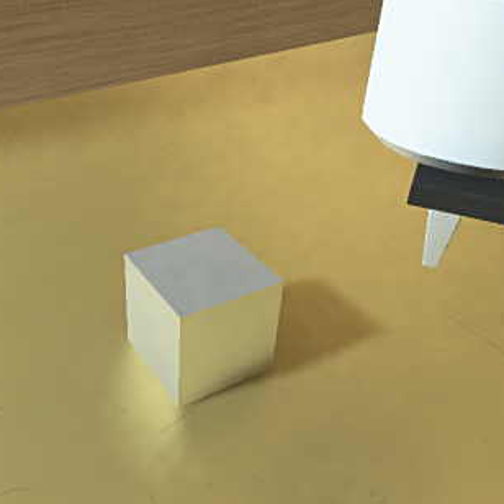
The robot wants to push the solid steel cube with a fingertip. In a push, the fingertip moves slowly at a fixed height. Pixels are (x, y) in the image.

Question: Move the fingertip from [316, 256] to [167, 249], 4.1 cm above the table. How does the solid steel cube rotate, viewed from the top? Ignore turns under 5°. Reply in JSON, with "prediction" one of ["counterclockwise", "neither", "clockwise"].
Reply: {"prediction": "counterclockwise"}
